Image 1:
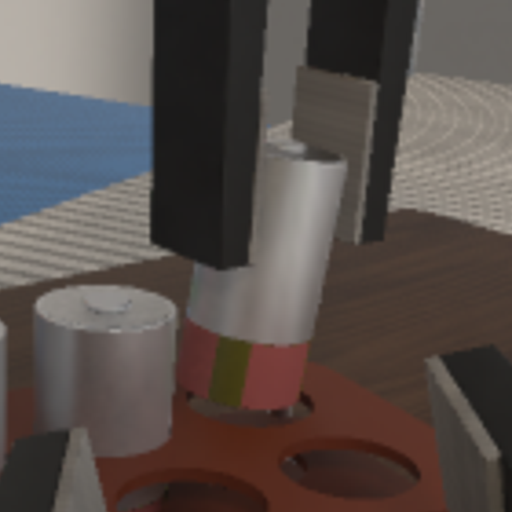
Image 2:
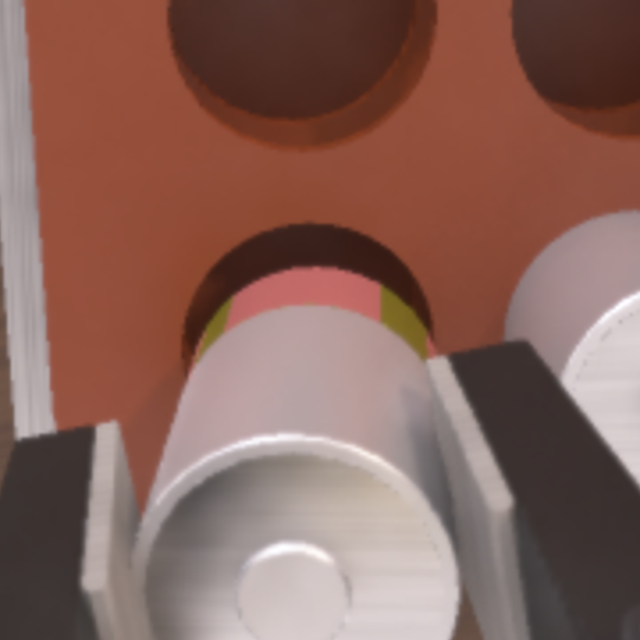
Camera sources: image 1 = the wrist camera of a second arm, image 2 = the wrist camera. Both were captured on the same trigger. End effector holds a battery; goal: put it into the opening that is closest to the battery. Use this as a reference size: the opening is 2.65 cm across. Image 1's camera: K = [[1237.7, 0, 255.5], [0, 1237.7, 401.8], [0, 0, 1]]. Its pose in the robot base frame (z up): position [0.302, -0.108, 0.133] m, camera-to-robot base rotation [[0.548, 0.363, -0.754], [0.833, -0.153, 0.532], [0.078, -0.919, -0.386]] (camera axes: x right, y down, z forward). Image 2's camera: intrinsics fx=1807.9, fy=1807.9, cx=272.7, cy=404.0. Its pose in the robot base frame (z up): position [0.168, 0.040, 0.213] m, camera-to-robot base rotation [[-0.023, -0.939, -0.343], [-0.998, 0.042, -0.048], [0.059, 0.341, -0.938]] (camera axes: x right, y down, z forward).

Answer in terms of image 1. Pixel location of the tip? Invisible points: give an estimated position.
x=237, y=387
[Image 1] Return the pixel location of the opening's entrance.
x=249, y=400
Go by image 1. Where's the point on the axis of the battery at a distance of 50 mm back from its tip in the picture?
x=282, y=147
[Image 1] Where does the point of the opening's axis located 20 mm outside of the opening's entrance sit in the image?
x=257, y=308
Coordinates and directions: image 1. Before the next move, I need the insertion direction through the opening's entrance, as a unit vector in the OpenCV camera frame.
[-0.08, 0.92, 0.39]
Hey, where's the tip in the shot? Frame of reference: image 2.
x=316, y=387
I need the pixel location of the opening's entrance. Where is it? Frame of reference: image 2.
x=308, y=346
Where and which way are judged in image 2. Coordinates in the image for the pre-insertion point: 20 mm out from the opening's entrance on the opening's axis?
x=325, y=412
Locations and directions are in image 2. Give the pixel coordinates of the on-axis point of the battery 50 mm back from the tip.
x=293, y=593
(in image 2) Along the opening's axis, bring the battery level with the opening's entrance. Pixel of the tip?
x=314, y=382
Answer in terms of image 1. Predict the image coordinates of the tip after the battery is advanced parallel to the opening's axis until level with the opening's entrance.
x=236, y=394
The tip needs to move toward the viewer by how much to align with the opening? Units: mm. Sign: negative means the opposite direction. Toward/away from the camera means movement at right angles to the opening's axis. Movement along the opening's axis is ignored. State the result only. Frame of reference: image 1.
+3.0
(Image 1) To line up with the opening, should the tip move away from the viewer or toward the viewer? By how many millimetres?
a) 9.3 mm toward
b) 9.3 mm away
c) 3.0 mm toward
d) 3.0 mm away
c
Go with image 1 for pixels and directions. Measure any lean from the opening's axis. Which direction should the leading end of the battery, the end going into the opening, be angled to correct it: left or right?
right
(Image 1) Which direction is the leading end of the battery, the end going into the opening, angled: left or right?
left
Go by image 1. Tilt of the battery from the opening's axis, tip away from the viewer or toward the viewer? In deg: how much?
toward, 3°
